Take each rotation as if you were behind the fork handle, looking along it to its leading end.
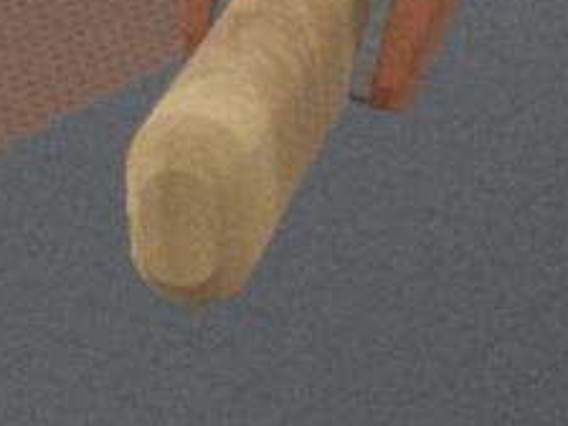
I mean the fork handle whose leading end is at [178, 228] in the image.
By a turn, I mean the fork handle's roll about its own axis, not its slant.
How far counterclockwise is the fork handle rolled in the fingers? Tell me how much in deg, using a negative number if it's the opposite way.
-12
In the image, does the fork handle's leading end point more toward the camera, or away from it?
Toward
